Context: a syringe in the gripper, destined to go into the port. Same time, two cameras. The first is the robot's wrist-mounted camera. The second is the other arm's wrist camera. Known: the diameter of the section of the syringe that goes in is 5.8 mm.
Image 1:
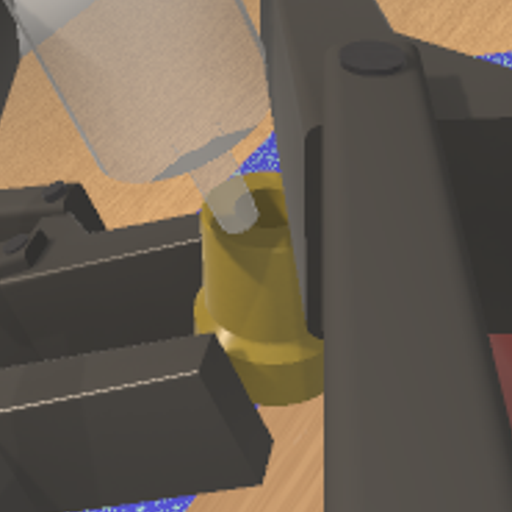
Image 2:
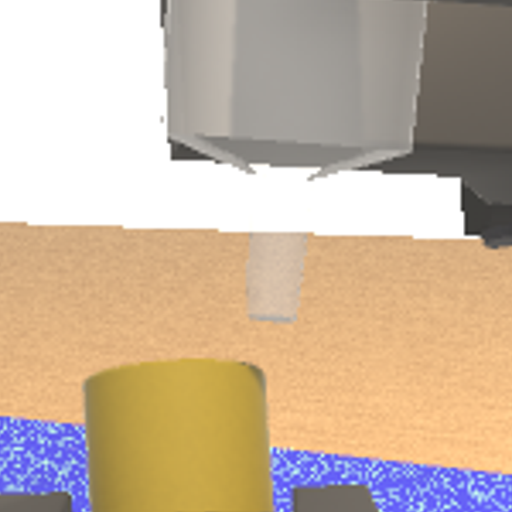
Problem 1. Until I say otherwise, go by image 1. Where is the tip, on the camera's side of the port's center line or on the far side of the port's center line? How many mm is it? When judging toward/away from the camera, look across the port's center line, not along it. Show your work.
Image 1: tip at (240, 219), port at (267, 207)
Image 2: tip at (271, 318), port at (173, 376)
Let g be the gap along the axis, d the offset away from image 1's camera, and s the offset to the right in image 1
s ≈ -3.4 mm
In image 1 it looks -1.3 mm out along the axis: 0.82 g + 0.57 d + 0.01 s = -1.3
In image 2 it looks 9.4 mm across the axis (right is positive): -0.98 d - 0.19 s = 9.4
Solving: g = 4.7 mm, d = -8.9 mm
Answer: Camera's side, 8.9 mm

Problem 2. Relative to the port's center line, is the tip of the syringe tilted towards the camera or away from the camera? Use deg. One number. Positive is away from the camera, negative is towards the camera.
3

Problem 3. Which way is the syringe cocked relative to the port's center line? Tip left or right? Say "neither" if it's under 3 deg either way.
Right
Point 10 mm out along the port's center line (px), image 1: (266, 138)
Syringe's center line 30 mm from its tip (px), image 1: (130, 8)
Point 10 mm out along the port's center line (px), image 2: (167, 271)
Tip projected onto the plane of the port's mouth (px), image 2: (274, 367)
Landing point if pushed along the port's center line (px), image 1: (241, 252)

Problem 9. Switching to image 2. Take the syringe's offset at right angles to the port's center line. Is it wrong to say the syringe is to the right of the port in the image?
No

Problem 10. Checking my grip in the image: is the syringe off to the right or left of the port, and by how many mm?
Right, 9.5 mm
